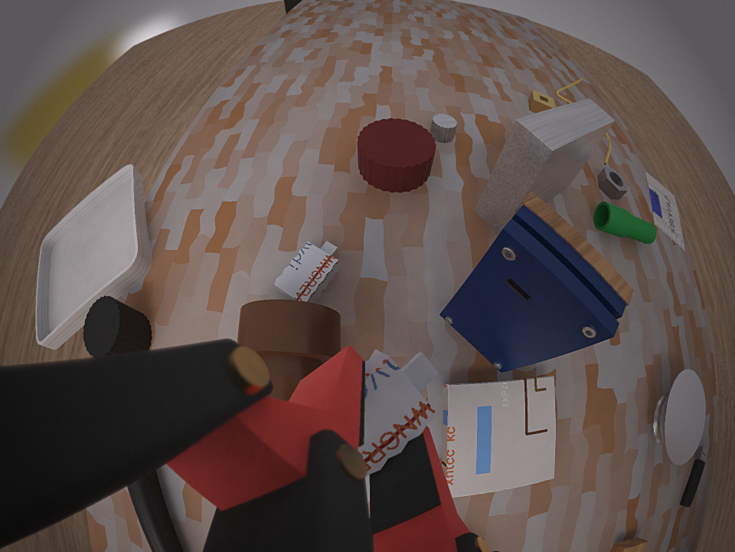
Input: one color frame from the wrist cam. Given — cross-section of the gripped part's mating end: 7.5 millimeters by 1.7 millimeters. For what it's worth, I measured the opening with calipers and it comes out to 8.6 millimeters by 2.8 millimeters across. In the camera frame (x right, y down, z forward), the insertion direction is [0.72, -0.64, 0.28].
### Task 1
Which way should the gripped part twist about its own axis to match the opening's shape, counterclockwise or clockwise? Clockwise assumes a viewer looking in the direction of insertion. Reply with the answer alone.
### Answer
Counterclockwise

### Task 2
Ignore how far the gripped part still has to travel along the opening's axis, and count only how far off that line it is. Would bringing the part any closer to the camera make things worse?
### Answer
Yes

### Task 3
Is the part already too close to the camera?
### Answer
Yes

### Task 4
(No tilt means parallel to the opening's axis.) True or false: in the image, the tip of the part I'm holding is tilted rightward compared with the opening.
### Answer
True

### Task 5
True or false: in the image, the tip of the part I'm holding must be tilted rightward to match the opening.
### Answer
False

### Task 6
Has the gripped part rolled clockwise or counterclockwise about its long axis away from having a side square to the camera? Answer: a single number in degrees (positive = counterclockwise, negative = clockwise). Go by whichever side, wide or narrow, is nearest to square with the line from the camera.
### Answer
-28

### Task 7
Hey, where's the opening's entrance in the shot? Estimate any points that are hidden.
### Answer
(518, 289)

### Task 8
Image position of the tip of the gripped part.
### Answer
(429, 362)

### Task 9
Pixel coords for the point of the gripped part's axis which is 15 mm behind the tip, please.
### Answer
(385, 403)

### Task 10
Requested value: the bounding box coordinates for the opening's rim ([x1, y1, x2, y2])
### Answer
[506, 278, 529, 300]

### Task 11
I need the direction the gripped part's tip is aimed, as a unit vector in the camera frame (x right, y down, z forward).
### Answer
[0.75, -0.61, 0.26]

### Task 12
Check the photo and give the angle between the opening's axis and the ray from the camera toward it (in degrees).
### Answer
56

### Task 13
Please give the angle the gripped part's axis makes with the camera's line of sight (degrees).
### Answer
77

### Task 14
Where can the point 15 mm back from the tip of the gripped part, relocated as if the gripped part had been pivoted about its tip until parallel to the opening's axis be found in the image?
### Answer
(387, 405)

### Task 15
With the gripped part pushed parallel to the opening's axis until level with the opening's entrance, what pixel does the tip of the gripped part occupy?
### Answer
(506, 271)
